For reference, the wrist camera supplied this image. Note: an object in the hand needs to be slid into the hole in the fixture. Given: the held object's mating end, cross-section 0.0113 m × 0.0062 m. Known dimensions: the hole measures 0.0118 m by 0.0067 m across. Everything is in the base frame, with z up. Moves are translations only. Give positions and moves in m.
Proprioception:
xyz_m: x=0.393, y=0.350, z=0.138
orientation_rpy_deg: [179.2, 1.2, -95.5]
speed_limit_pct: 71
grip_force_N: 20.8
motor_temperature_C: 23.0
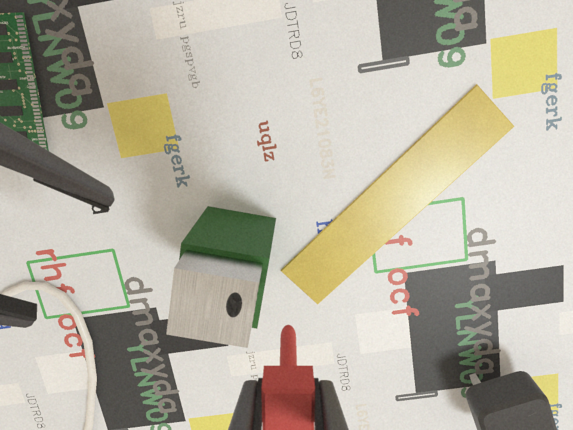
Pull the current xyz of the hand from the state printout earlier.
x=0.393, y=0.350, z=0.138

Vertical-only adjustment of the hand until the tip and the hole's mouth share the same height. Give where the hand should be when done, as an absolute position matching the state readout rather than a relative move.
x=0.393, y=0.350, z=0.123
